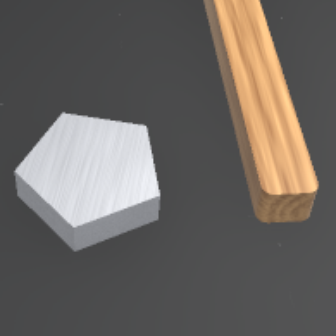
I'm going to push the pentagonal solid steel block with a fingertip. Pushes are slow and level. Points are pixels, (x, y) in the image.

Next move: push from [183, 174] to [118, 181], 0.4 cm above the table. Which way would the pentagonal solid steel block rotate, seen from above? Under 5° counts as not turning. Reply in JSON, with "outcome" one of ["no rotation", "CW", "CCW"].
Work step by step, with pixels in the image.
In the image, it goes mostly left.
The center of mass is at [91, 176]. Projected to the push's height, it's at [91, 183].
The push's line passes through the center of mass.
Pushing left, through the center of mass, slides it with almost no turn.
Answer: {"outcome": "no rotation"}
